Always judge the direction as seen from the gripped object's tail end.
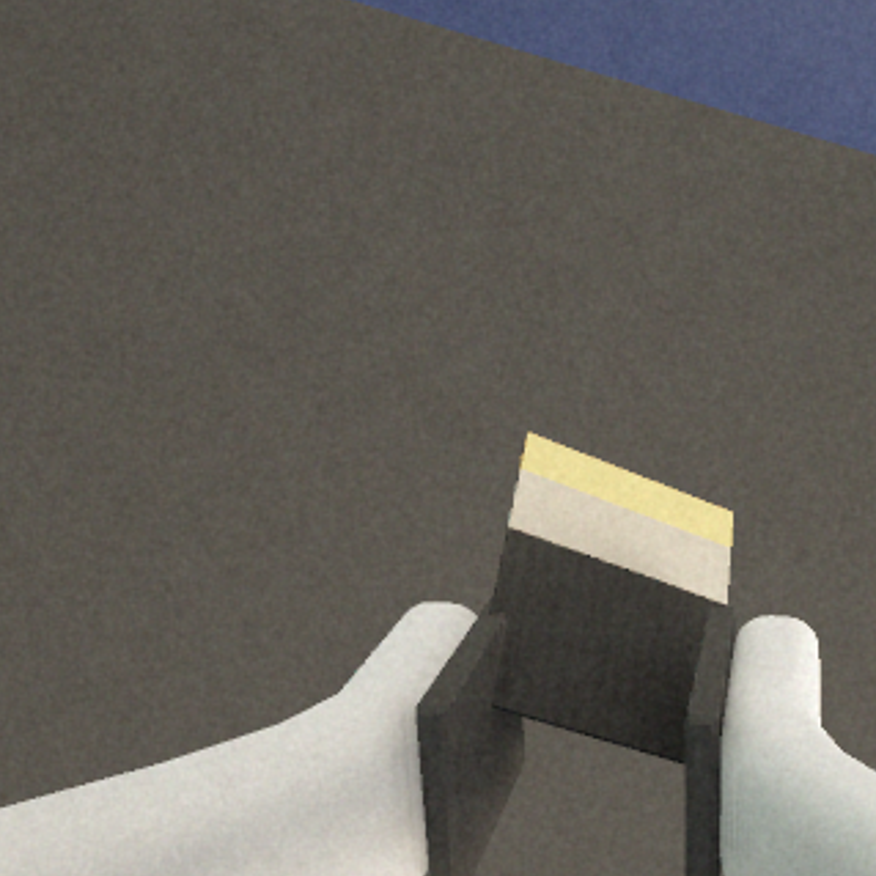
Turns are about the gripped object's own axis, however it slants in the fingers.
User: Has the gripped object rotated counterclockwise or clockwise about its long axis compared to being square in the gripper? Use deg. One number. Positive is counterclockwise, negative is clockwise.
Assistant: -27

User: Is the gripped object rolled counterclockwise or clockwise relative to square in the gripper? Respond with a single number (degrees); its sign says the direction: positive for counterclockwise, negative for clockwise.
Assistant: -27
